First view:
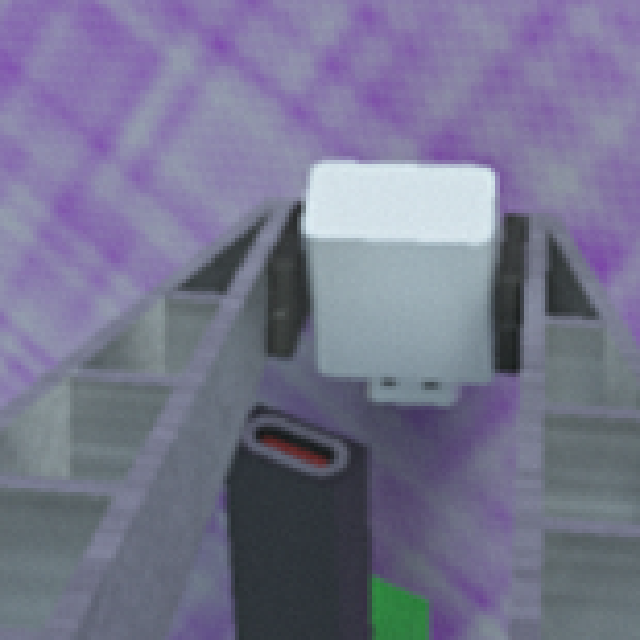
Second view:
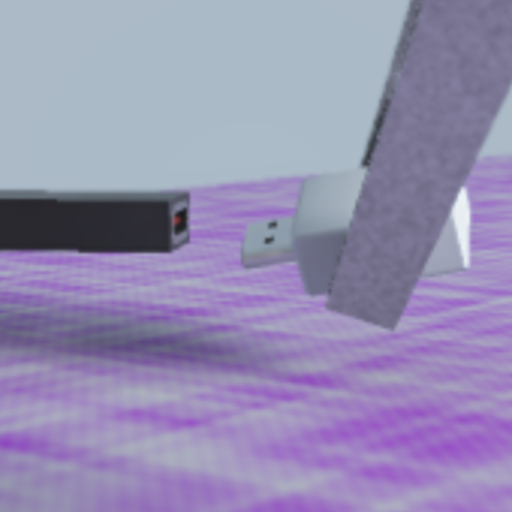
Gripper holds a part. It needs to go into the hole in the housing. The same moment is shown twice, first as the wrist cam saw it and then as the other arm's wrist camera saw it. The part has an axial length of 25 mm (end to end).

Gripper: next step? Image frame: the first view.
Tilt the part's rear end 2.6° right and 10.8° to the far side, pivoting on its leading end. Turn it 23.0° clockwise, as seen from its rear end. Shift the part 10.8 mm left and 4.6 mm to the far side. Then guide it straight in.

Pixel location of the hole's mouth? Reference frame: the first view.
[294, 445]

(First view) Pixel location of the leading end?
[413, 393]

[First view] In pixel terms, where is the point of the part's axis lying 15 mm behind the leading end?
[405, 284]

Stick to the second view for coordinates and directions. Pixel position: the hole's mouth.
[180, 221]

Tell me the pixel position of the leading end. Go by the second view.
[246, 246]

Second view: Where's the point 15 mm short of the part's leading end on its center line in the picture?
[372, 225]

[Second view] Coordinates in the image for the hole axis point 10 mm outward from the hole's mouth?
[259, 222]

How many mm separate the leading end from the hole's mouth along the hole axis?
10.3 mm

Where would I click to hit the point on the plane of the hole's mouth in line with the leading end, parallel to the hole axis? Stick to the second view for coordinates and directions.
[159, 245]

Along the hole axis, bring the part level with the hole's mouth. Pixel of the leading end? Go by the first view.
[413, 478]
